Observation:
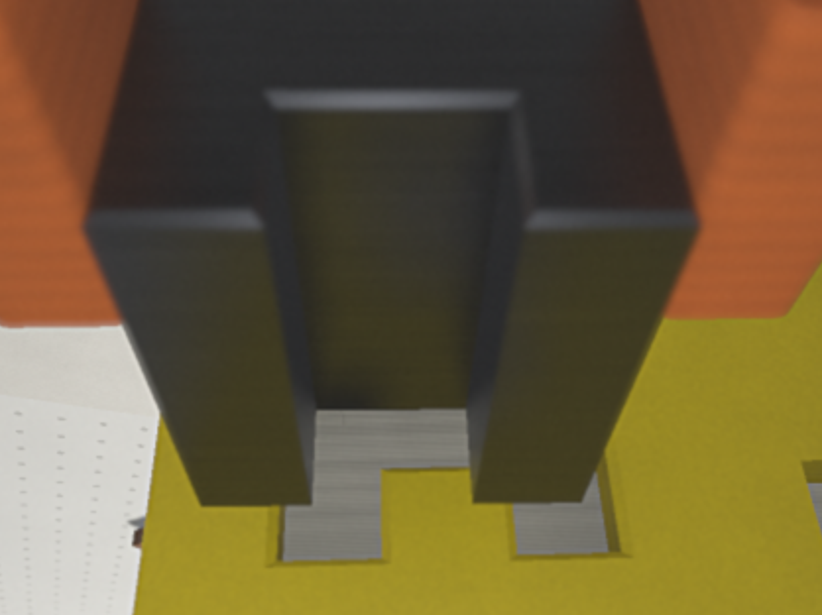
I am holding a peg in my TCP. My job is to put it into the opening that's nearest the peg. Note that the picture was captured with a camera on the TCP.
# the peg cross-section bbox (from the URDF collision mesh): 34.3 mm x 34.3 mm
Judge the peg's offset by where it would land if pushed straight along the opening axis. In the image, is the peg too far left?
Yes

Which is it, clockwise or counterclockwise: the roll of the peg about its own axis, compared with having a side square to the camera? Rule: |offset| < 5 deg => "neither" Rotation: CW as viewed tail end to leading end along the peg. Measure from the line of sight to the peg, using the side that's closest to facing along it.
neither

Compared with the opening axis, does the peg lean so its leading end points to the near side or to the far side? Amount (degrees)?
near side, 2 deg

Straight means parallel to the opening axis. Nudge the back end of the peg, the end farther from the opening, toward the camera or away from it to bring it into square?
Toward the camera

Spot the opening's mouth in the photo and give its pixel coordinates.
x=441, y=401

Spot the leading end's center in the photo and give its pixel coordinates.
x=390, y=352

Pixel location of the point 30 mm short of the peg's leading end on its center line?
x=391, y=118

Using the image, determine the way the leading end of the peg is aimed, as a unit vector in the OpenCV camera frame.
[-0.02, 0.55, 0.84]

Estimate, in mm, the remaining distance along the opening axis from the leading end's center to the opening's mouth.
9.3 mm

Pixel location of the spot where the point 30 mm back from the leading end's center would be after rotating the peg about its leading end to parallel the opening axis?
x=385, y=128

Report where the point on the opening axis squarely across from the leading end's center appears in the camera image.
x=445, y=356

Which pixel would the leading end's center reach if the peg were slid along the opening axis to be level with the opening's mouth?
x=391, y=397

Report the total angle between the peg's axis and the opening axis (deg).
2 deg
